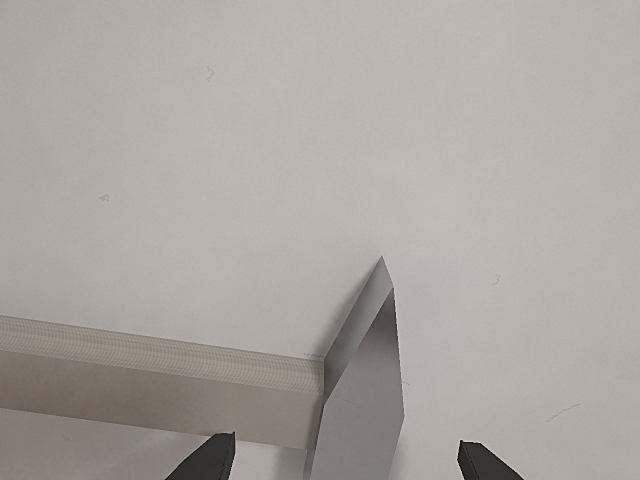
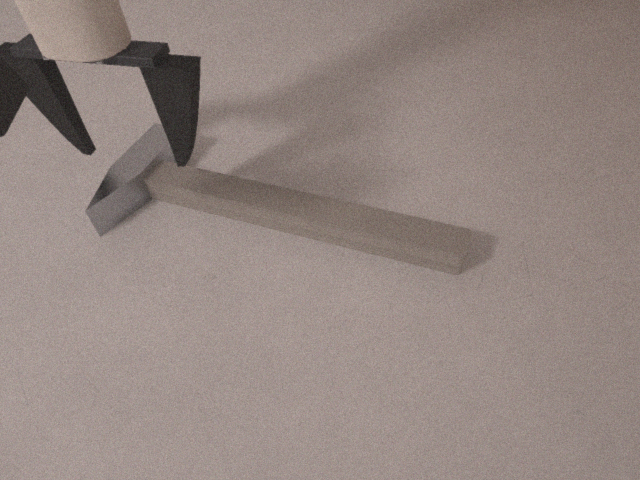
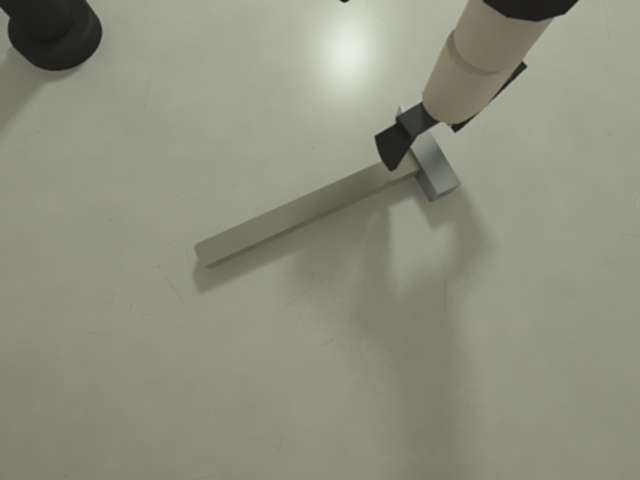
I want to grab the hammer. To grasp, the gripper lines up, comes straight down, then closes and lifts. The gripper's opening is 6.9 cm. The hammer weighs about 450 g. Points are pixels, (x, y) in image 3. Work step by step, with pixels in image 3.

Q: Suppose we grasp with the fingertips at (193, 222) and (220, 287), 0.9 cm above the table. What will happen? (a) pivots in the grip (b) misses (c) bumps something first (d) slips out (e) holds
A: Way in: clear.
The fingers overlap it by 1.0 cm from their tips.
Width at the pads: 2.2 cm
Once gripped, the pads press on it head-on.
Weight: about 450 g
Center of mass: (410, 165), 21.6 cm horizontally from the middle of where it's gripped
That's more twist than the pads can resist.
Answer: a
